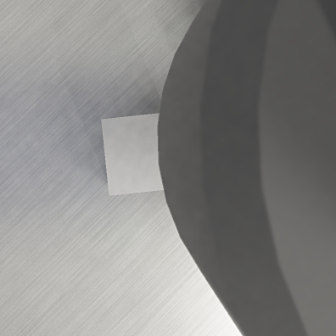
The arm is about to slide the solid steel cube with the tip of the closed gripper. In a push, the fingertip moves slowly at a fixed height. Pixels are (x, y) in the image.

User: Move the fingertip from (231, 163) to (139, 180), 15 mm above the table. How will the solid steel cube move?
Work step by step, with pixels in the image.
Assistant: In the image, it goes mostly left.
The center of mass is at (141, 152).
The push's line passes below the center of mass.
Pushing left, below the center of mass, turns it clockwise.
Answer: It slides, and turns clockwise by about 30° (seen from above).
